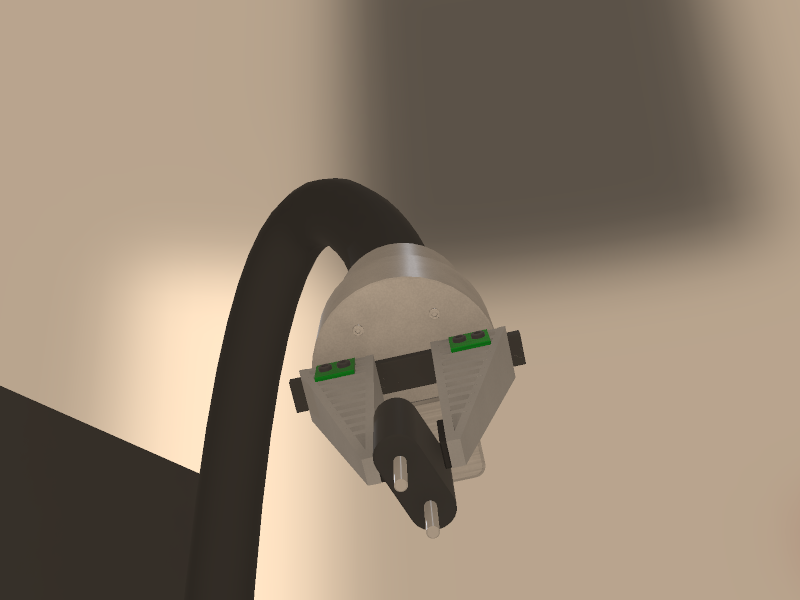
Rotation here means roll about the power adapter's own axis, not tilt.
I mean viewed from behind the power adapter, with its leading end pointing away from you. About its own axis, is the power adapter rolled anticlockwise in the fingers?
no
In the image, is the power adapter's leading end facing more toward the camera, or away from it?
toward
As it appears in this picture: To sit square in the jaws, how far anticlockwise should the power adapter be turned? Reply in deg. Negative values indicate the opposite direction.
-19.7
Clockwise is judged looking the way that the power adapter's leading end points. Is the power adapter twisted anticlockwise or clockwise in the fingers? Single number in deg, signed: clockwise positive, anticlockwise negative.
19.7
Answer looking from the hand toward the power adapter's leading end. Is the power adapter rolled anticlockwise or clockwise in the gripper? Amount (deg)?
clockwise, 19.7°
